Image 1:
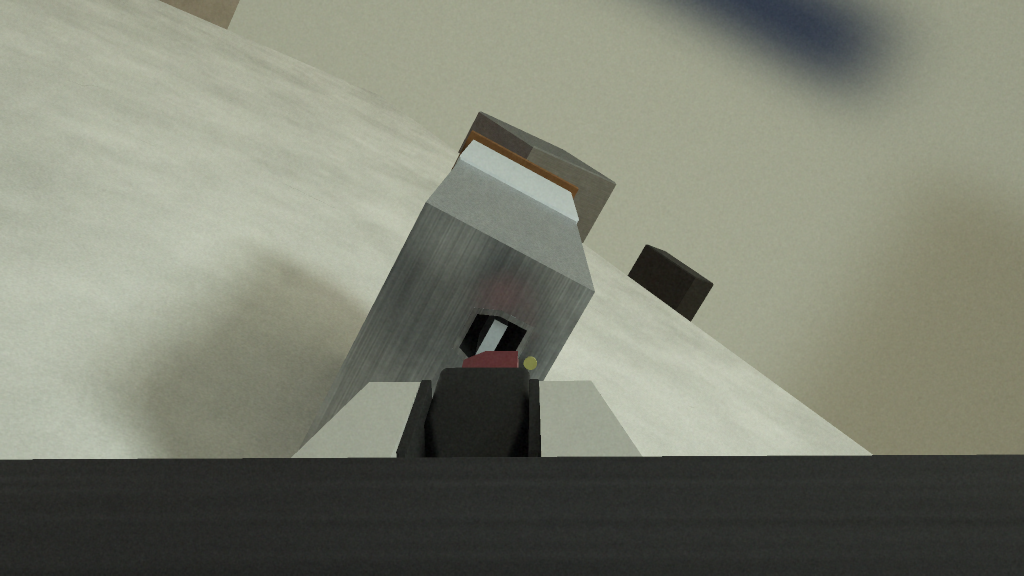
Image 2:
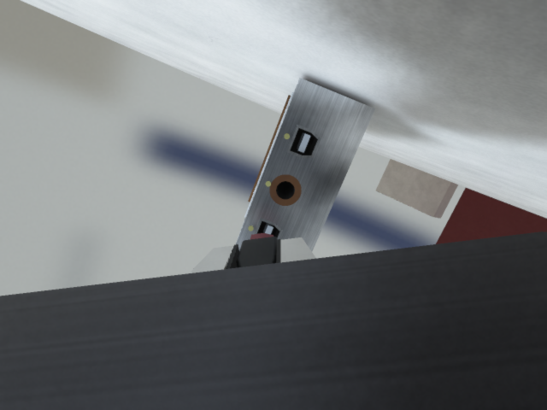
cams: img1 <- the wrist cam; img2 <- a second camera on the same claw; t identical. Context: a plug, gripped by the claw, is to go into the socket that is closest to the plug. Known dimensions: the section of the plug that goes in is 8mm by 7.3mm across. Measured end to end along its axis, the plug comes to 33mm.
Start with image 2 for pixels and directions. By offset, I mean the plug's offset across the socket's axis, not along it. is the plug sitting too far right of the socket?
no
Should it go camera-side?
No.
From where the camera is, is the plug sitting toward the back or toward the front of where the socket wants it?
front
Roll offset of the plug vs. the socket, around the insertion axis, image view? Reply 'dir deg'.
ccw 29.0
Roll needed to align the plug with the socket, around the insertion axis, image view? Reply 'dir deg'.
cw 29.0
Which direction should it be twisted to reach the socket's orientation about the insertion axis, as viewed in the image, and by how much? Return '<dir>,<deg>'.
clockwise,29.0
